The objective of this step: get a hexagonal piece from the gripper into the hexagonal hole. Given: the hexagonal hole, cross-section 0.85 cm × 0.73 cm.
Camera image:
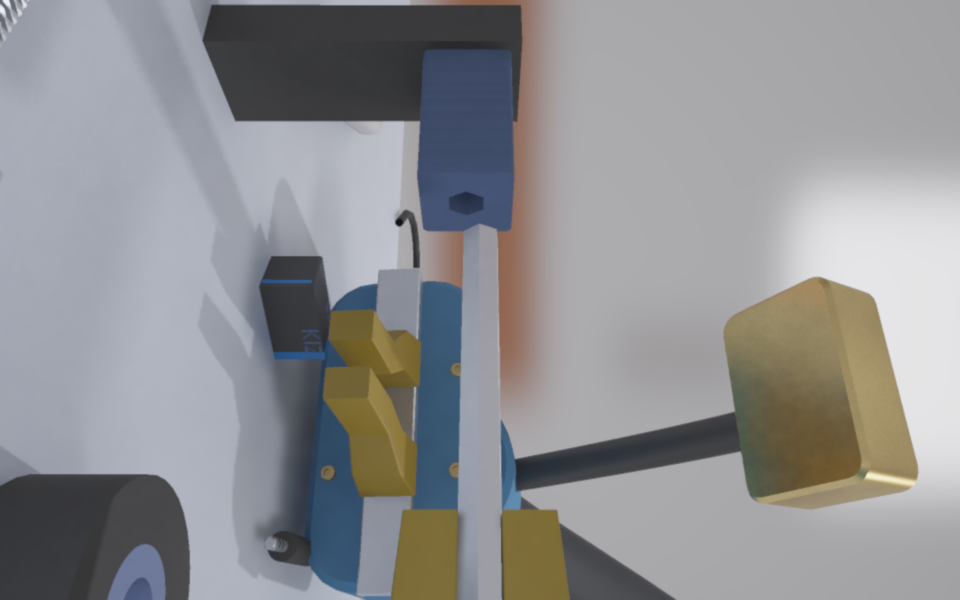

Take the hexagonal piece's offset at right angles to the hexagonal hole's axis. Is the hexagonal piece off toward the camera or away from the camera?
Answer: toward the camera
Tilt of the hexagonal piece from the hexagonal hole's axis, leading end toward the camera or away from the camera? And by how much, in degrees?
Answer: away, 7°
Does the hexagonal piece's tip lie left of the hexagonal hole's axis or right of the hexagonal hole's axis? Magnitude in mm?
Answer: right, 3.0 mm
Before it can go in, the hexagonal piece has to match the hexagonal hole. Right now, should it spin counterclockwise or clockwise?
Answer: clockwise
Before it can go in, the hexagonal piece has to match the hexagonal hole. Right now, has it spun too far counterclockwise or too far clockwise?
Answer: counterclockwise
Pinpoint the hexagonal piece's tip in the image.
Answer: (480, 236)
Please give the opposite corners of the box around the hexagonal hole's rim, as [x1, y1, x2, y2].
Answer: [448, 192, 483, 214]
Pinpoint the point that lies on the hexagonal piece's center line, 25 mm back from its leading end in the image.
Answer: (480, 340)
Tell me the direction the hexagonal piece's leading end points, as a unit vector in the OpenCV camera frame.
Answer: [0.00, -0.80, 0.60]
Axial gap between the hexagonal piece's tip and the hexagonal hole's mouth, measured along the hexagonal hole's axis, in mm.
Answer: 10.5 mm
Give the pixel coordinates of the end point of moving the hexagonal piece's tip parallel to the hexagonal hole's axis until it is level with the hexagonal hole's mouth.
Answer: (480, 194)
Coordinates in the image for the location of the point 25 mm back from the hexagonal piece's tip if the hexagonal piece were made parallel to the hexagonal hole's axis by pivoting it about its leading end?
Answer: (480, 348)
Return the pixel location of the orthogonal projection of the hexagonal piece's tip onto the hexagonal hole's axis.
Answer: (465, 245)
